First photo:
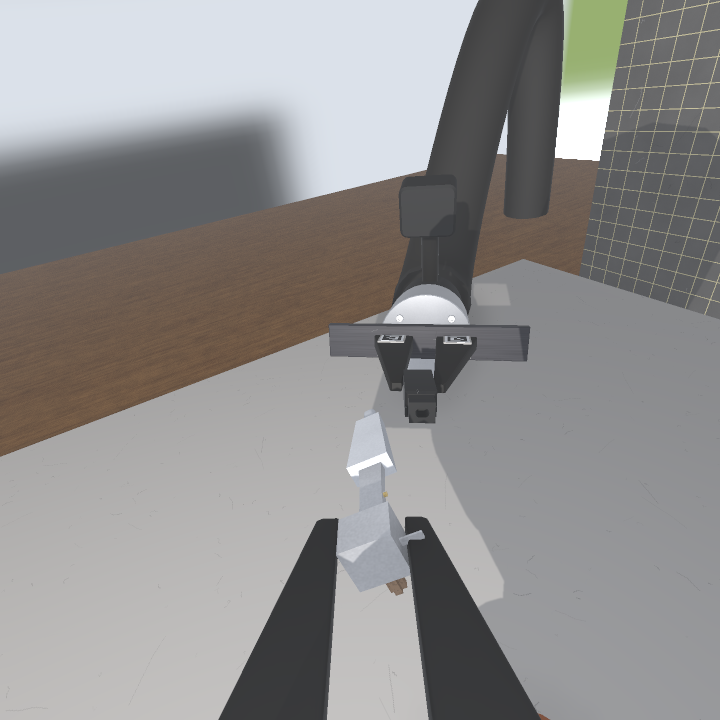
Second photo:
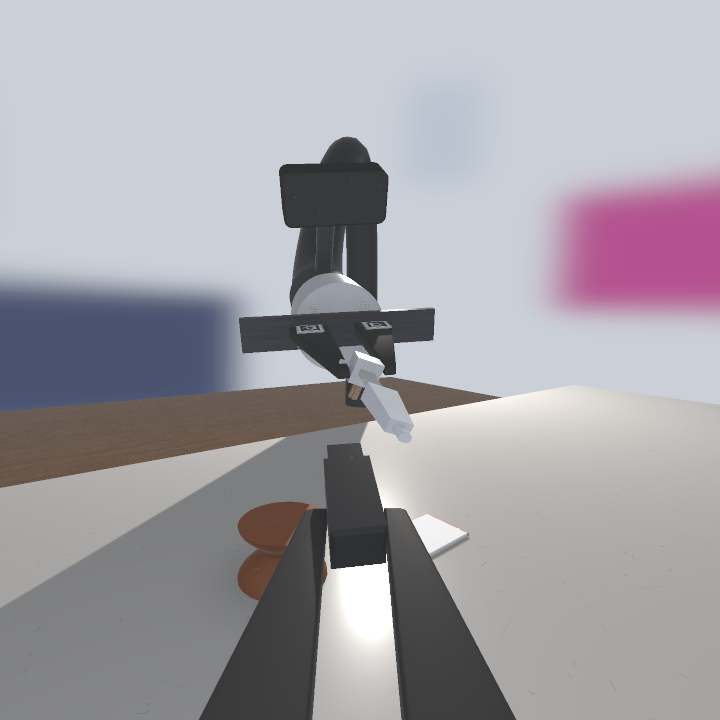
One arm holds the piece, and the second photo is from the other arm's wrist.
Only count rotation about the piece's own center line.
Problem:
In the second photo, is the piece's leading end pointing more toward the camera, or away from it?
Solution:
Toward

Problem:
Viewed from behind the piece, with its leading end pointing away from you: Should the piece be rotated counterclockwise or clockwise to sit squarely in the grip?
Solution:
Clockwise
